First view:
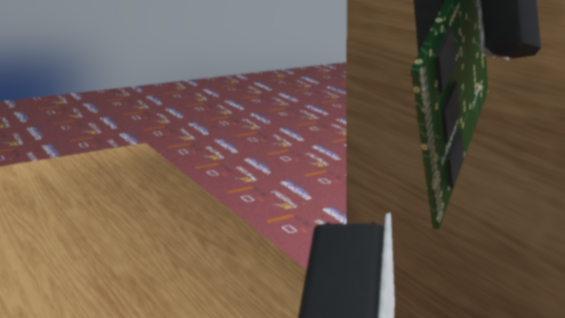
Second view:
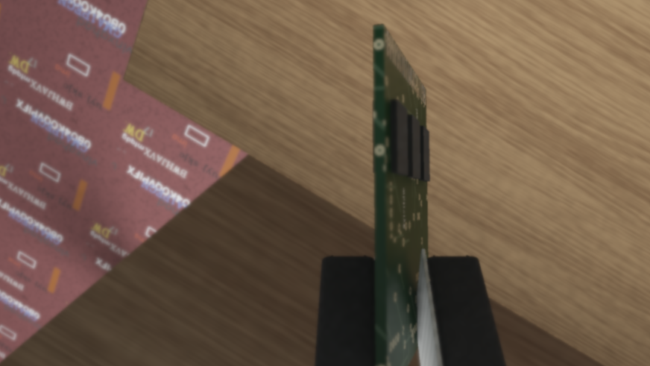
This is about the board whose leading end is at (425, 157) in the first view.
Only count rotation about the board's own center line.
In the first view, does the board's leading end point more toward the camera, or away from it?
toward
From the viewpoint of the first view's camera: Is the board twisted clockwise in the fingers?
yes
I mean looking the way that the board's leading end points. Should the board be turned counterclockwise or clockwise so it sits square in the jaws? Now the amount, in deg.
clockwise, 15°
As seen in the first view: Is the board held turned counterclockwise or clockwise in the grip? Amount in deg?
clockwise, 15°
